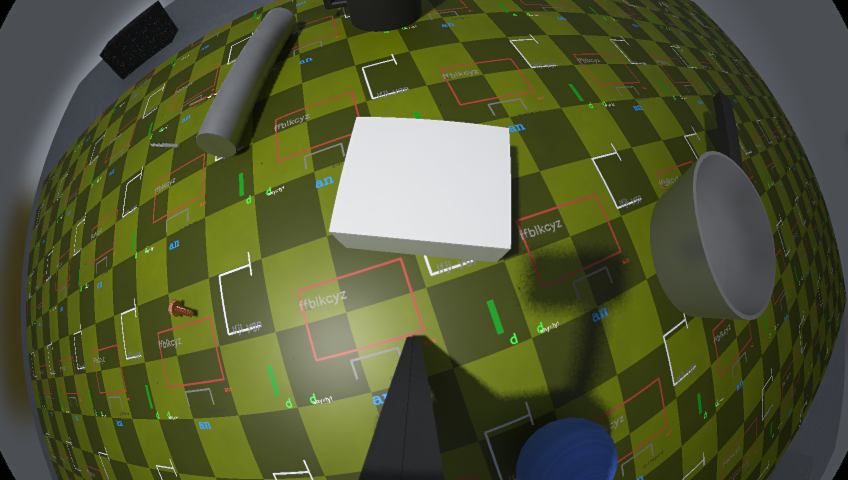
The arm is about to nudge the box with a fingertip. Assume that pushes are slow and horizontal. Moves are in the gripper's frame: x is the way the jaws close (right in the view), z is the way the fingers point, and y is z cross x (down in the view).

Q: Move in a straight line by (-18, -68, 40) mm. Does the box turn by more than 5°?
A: Yes.

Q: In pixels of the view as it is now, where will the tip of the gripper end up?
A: (387, 221)

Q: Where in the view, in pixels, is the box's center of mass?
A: (426, 186)

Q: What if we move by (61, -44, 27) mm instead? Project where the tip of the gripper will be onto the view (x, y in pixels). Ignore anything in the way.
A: (504, 259)
